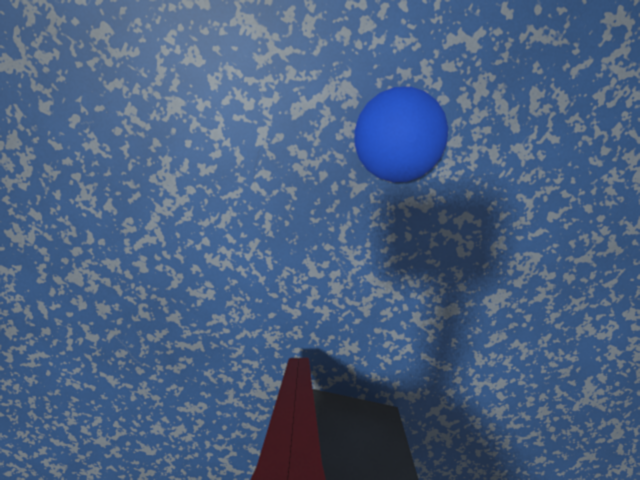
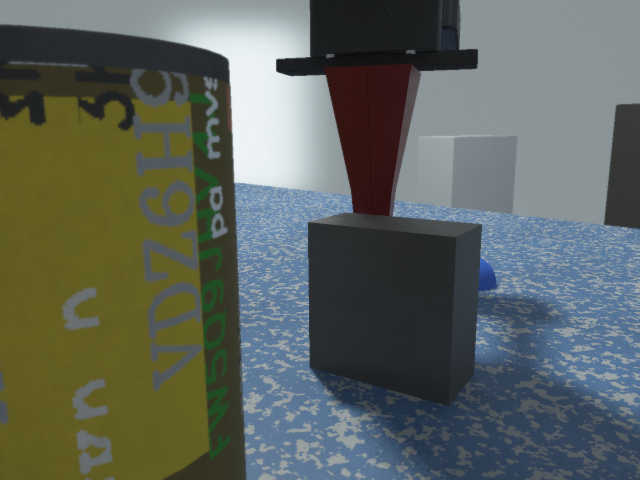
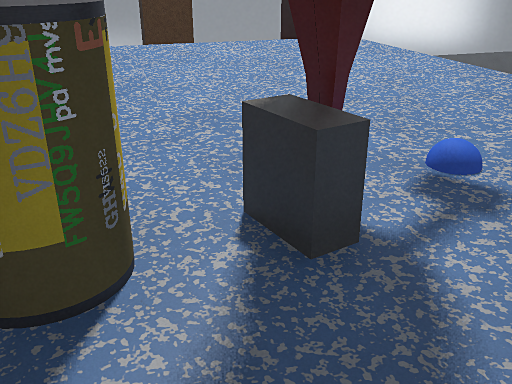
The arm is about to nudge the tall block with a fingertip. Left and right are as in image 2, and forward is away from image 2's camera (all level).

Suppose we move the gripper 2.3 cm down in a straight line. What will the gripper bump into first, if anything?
The table
